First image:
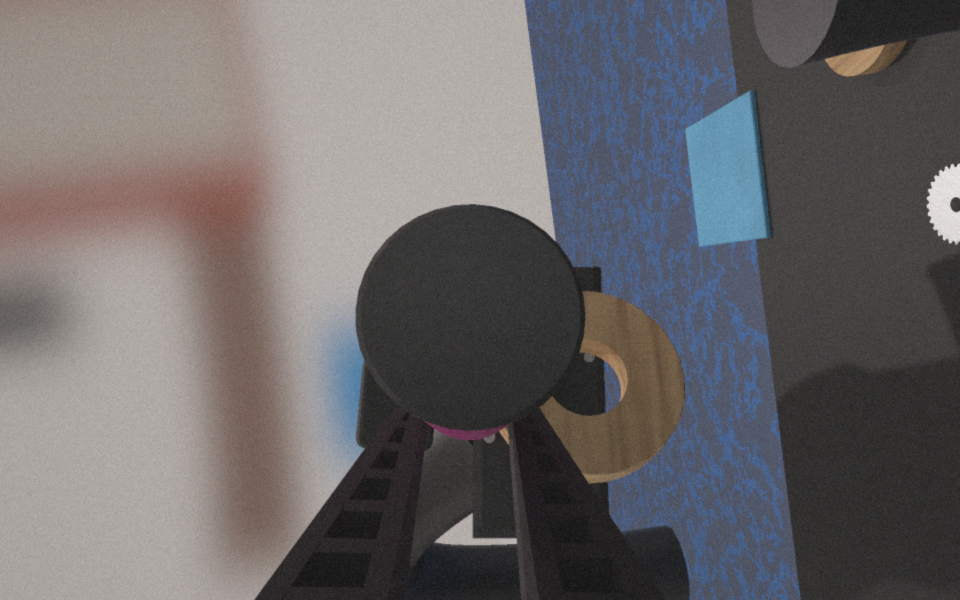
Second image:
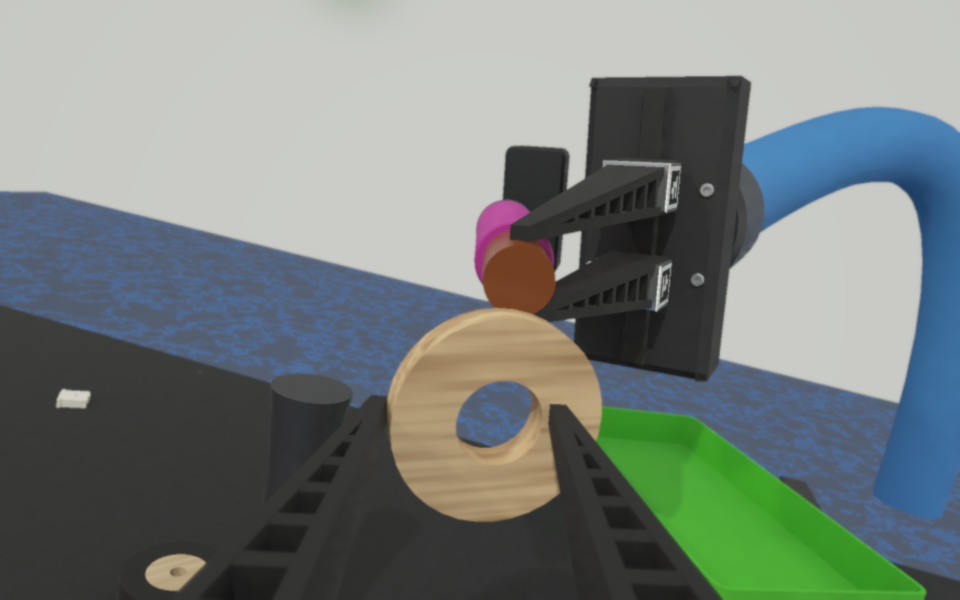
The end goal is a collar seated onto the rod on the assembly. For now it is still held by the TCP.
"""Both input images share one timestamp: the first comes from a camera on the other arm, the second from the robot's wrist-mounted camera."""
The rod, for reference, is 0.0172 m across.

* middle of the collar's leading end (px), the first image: x=586, y=376
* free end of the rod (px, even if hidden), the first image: x=468, y=394
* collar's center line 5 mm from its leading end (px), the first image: x=583, y=383
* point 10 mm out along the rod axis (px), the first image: x=468, y=398
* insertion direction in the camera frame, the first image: [0.02, -0.21, -0.98]
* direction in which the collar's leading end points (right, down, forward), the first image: [0.00, -0.46, -0.89]
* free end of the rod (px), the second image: x=519, y=281
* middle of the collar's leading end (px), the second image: x=490, y=408
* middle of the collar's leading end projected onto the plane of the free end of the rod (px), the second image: x=489, y=397
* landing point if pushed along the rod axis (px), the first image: x=591, y=373
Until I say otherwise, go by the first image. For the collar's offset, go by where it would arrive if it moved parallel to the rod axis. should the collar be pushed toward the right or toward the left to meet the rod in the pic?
toward the left
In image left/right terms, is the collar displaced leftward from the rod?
No
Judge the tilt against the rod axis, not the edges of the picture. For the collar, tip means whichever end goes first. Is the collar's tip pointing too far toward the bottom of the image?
No
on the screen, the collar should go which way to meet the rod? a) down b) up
a
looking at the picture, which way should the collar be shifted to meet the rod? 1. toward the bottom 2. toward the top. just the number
1
